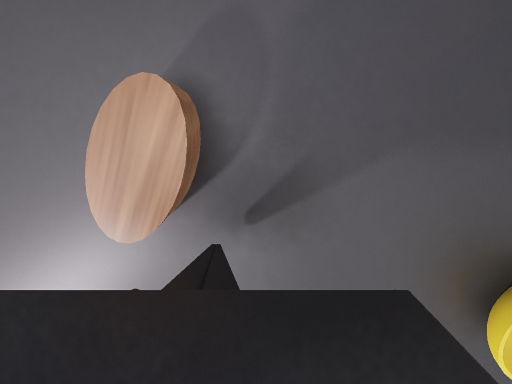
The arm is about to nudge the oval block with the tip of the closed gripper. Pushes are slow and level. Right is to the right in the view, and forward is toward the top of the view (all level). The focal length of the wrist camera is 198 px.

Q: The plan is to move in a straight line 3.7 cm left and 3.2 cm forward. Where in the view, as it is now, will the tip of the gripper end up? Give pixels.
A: (150, 202)

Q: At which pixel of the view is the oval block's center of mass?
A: (148, 164)

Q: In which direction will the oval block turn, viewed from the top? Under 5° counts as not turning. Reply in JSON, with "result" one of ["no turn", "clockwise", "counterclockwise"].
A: {"result": "clockwise"}
